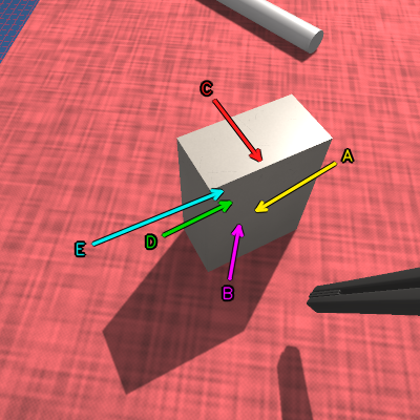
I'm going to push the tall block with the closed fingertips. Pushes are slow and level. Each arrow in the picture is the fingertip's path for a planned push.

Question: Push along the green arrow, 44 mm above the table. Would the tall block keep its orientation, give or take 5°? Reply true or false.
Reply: false
